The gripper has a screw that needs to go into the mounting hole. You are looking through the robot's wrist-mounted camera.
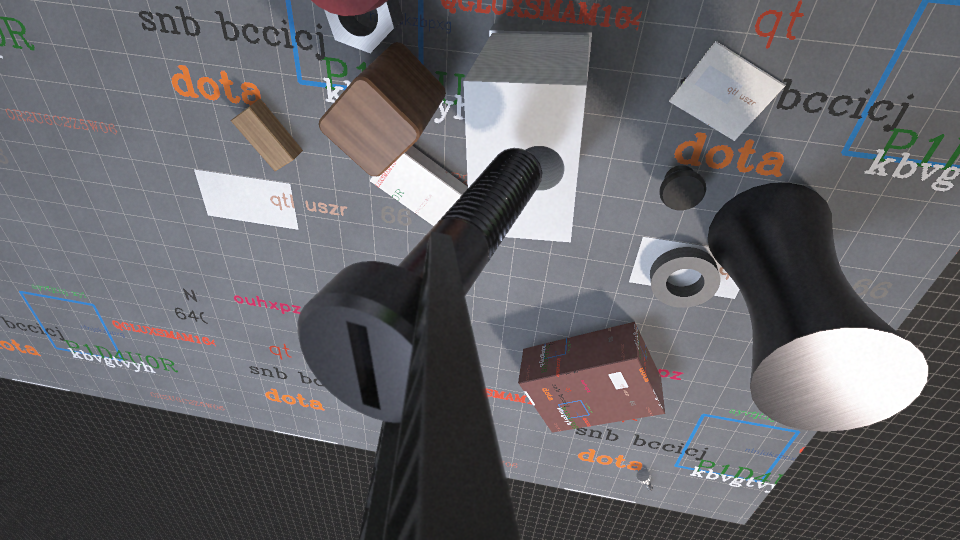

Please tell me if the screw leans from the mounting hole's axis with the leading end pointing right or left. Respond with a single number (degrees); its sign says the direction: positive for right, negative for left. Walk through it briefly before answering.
Leading end at [517, 171]
50 mm back along its center line: [467, 236]
If it were straight, that would be at [498, 247]
The difference has a component of 32.9 px left
At about 3.26 px/mm, that's 32.9 / 3.26 = 10.1 mm
Its tail end leans asin(10.1 / 50) = 12° that way, so its leading end points right
Final answer: 12
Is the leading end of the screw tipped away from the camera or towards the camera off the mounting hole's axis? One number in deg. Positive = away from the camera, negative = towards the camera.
1
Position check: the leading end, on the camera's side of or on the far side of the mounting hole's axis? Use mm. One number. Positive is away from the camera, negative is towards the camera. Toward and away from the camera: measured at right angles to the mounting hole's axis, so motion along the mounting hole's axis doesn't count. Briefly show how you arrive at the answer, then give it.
Leading end at [517, 171], mounting hole at [539, 168]
Gap along the axis ≈ 17.1 mm
Pushed straight in, it lands at [522, 151]
Its miss has a component of 13.3 px towards the camera
Scale that way ≈ 2.25 px/mm
Offset = 13.3 / 2.25 = 5.9 mm
Final answer: -5.9
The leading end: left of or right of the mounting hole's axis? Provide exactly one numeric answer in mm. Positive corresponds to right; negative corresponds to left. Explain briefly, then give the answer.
Leading end at [517, 171], mounting hole at [539, 168]
Gap along the axis ≈ 17.1 mm
Pushed straight in, it lands at [522, 151]
Its miss has a component of 19.8 px left
Scale that way ≈ 2.46 px/mm
Offset = 19.8 / 2.46 = 8.0 mm
Final answer: -8.0
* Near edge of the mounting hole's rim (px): [544, 146]
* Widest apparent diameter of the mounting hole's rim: 50 px
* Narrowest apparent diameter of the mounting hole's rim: 44 px
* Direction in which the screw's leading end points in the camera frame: [0.36, -0.54, 0.76]
